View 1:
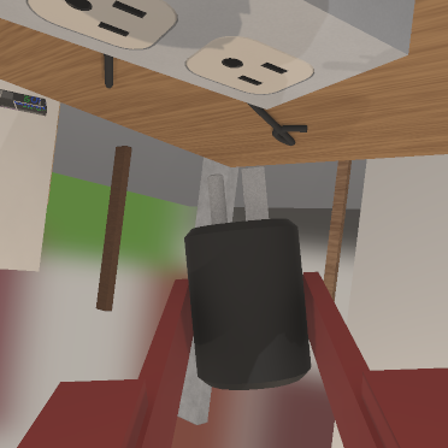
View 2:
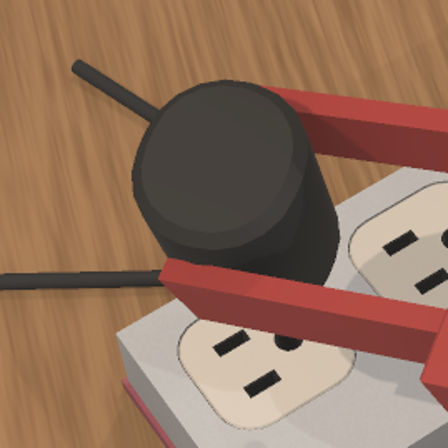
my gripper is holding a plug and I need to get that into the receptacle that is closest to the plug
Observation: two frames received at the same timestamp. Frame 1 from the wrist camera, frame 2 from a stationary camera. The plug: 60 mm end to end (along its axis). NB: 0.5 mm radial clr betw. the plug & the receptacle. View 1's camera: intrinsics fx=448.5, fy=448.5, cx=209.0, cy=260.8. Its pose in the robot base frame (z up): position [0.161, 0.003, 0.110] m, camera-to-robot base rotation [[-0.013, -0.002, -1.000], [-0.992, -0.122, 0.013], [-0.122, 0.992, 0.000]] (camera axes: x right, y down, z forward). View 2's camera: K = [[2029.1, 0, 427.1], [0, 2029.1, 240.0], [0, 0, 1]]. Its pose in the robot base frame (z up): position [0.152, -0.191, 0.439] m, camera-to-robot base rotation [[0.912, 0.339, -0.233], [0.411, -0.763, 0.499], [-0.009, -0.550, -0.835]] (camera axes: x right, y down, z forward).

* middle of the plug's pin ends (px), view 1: [234, 173]
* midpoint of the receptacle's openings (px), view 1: [248, 69]
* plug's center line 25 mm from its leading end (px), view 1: [242, 257]
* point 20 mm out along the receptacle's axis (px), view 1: [240, 134]
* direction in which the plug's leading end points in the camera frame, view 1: [-0.10, -1.00, 0.00]
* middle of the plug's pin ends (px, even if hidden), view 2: [274, 277]
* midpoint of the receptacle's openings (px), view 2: [266, 351]
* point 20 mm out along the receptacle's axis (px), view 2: [259, 304]
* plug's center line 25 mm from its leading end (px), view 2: [252, 232]
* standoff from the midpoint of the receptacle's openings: 32.9 mm
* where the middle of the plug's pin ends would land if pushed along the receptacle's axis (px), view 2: [285, 357]
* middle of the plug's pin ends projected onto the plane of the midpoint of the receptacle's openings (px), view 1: [248, 62]
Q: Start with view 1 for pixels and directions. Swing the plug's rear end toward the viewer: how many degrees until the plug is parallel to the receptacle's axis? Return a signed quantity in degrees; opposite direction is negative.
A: 0.6
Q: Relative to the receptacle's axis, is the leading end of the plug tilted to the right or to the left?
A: left
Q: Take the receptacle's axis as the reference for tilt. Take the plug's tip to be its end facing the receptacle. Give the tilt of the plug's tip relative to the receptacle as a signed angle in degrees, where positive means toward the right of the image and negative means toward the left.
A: -12.5°
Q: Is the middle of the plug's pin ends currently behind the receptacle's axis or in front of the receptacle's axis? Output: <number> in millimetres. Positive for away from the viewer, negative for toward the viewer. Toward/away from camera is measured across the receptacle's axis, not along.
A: -4.6
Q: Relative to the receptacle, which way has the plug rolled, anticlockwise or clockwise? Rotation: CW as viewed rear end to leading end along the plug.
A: anticlockwise
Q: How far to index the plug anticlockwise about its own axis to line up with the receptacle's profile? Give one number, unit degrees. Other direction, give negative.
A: -34.4
